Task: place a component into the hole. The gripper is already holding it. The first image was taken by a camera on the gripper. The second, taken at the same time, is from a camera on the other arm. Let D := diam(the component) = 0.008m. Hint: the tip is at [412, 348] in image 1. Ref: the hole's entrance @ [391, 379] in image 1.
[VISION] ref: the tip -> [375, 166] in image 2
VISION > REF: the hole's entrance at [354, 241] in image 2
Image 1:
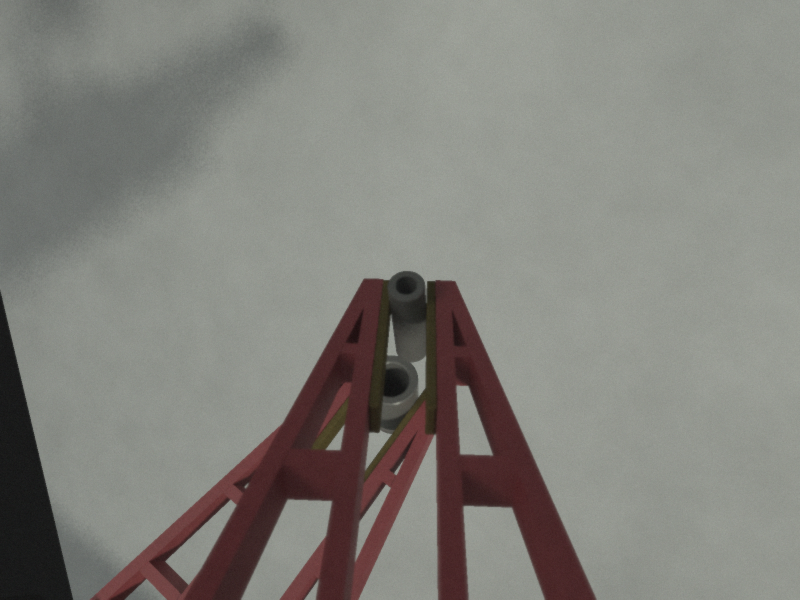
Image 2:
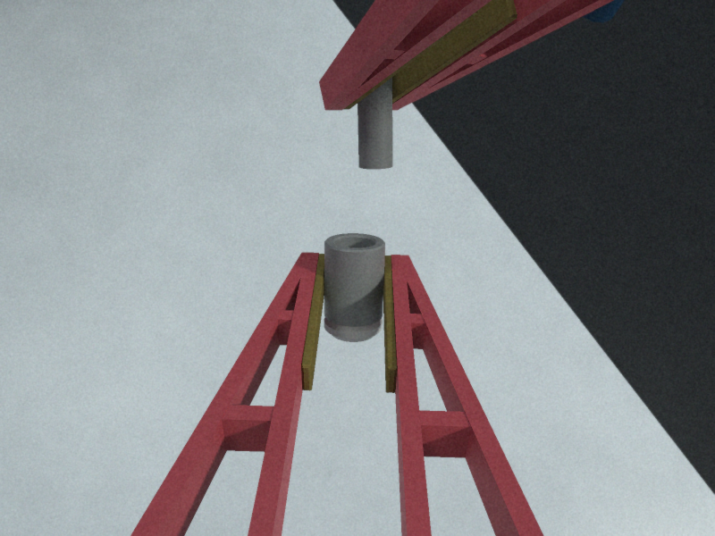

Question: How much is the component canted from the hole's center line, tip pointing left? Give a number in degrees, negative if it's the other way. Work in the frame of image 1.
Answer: -1
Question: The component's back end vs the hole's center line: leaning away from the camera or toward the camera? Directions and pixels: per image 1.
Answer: Away
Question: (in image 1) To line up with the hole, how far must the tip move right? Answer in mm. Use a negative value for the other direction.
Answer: -6.0
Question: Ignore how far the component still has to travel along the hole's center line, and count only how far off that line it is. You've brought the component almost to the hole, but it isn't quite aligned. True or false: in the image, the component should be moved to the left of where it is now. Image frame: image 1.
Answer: True
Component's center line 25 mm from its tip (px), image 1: [406, 290]
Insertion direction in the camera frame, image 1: [0.04, 0.53, 0.84]
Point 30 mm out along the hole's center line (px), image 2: [357, 112]
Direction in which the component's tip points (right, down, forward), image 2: [0.02, 0.95, 0.31]
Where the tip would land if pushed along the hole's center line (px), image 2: [373, 237]
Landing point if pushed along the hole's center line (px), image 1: [413, 377]
